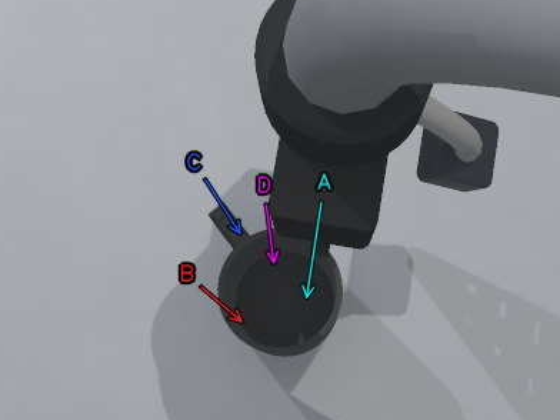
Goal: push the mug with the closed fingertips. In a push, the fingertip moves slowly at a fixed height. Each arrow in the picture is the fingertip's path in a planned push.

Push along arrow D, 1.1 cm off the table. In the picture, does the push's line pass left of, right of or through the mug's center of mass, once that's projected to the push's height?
Through it

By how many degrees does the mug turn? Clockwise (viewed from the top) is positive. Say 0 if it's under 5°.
0
